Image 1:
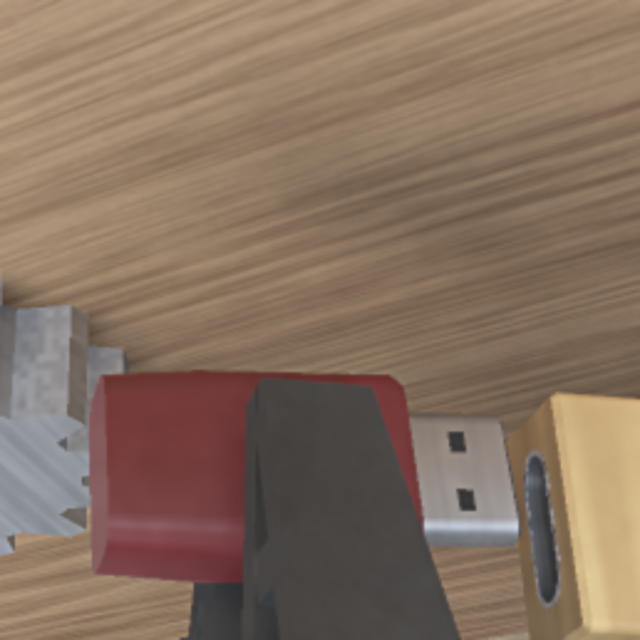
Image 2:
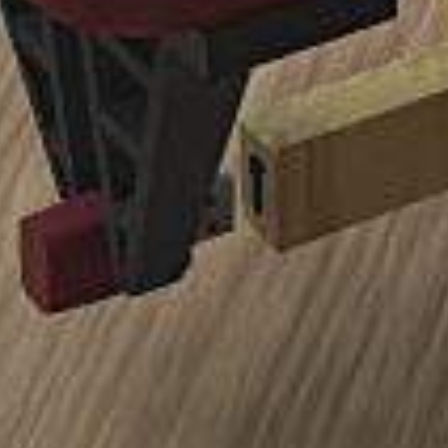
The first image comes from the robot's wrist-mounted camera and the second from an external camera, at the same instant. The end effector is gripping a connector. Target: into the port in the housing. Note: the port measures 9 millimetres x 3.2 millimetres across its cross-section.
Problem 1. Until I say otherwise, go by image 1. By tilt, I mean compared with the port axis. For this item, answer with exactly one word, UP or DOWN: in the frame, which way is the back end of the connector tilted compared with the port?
DOWN
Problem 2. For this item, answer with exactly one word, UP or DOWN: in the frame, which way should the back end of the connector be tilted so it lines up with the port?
UP
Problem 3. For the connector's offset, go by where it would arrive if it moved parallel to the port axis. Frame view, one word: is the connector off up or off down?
up
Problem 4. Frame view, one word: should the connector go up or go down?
down
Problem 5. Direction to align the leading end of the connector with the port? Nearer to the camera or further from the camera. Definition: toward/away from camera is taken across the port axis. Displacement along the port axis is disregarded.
Further
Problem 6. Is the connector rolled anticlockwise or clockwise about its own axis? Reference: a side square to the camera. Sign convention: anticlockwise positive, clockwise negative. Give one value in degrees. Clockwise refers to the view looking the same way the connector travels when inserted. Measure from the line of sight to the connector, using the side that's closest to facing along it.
22
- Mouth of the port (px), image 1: x=541, y=527
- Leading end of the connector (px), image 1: x=506, y=479
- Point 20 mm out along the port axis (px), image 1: x=230, y=506
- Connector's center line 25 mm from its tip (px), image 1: x=108, y=473
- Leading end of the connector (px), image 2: x=229, y=200
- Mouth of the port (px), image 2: x=257, y=185
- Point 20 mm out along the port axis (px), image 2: x=104, y=241
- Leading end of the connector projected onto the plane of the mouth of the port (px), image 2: x=250, y=193
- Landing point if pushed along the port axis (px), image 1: x=548, y=482
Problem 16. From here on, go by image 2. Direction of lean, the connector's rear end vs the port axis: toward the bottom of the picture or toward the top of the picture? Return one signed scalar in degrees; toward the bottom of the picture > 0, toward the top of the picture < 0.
-1
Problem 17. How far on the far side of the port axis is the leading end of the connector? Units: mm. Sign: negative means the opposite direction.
3
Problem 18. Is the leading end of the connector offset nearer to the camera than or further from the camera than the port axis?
Further
